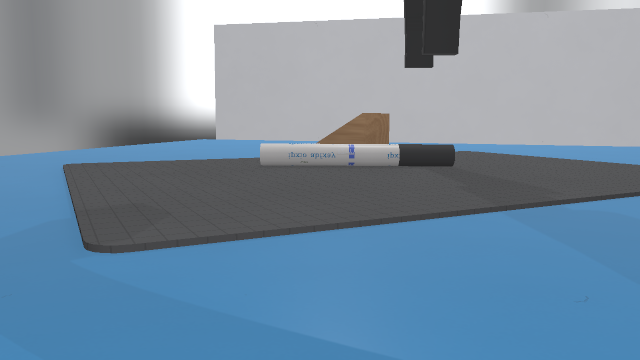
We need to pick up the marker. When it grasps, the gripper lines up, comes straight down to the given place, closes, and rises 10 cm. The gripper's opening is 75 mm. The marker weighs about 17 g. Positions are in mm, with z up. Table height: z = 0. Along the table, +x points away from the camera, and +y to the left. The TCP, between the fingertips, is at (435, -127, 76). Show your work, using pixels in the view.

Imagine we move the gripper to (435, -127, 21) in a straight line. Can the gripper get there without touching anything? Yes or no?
Path of the gripper's tip: (428, 61) to (425, 137)
Height above the table: 76 mm to 21 mm
Nothing is in the way.
Answer: Yes
